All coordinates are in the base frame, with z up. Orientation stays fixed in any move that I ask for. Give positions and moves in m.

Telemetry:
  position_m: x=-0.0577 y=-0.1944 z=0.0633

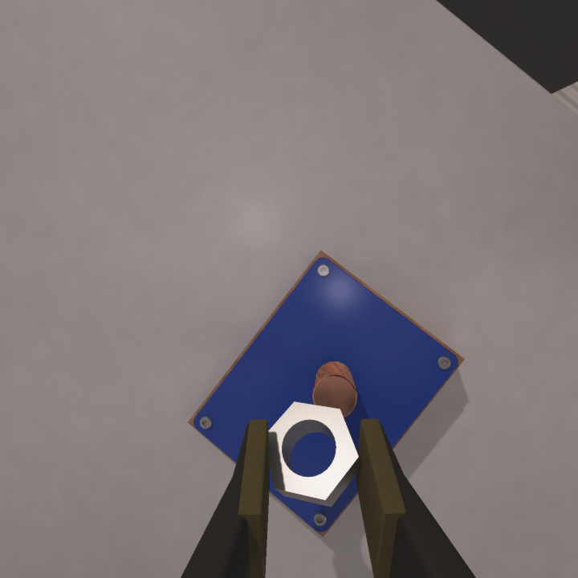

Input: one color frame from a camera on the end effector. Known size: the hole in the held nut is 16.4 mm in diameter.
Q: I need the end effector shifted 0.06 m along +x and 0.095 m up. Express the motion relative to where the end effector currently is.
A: x=0.0600 y=0.0000 z=0.0950
